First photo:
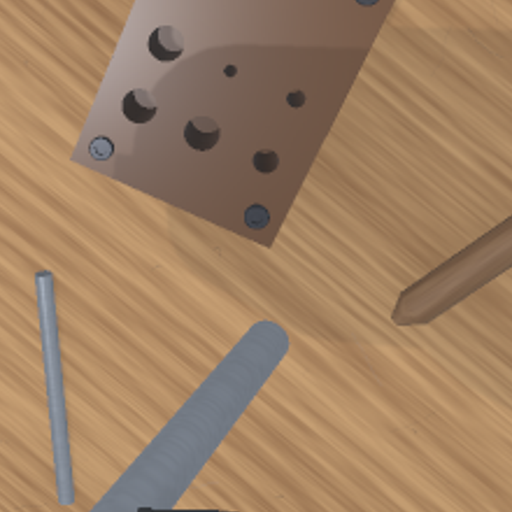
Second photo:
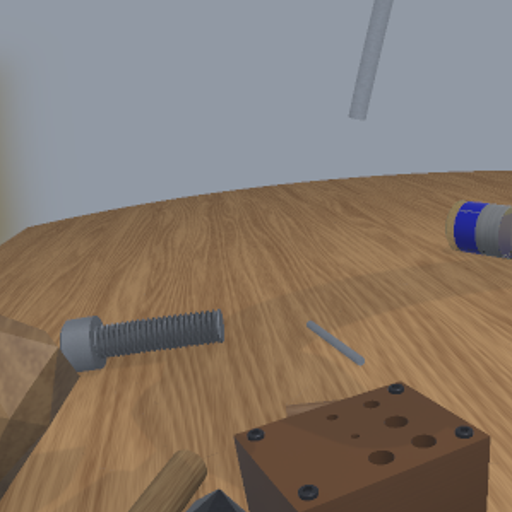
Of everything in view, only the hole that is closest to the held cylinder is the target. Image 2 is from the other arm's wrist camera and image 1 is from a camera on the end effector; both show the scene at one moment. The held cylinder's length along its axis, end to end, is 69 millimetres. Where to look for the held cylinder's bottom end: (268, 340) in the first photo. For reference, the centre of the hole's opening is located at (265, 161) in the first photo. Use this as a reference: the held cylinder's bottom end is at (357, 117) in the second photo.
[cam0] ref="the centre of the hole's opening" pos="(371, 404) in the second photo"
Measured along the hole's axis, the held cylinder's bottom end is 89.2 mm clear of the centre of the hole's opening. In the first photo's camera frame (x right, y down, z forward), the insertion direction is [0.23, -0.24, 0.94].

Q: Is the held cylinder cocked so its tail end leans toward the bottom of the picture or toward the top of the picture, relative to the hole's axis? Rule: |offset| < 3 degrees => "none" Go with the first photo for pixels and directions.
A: none

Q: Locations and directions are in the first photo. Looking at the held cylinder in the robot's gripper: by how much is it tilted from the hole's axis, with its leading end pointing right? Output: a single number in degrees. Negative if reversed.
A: 17.2
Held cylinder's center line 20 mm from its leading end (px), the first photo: (206, 417)
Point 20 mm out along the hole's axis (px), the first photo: (266, 185)
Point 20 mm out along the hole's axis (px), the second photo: (368, 346)
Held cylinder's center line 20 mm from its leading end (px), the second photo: (372, 49)
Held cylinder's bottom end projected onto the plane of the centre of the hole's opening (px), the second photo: (370, 404)
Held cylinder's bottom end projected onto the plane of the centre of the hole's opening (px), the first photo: (266, 160)

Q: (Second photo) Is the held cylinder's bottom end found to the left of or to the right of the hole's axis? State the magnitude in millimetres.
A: 0.2 mm left
